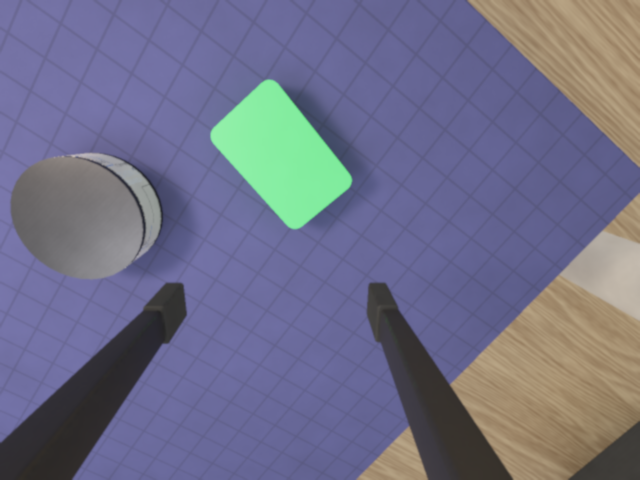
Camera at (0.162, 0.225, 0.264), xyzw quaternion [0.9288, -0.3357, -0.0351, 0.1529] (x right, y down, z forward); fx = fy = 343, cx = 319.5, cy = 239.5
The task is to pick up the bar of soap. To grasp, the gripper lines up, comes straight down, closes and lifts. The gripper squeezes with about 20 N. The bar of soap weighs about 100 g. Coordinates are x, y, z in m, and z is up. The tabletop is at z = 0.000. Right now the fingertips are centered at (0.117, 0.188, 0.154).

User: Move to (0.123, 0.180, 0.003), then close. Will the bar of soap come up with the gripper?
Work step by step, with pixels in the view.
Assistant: Open fingertips: (263, 208) and (346, 209)
Their height above the table: 0.003 m
Way in: clear.
The fingers overlap it by 0.023 m from their tips.
They meet a corner or a slope.
That's too steep for friction to hold.
Answer: No
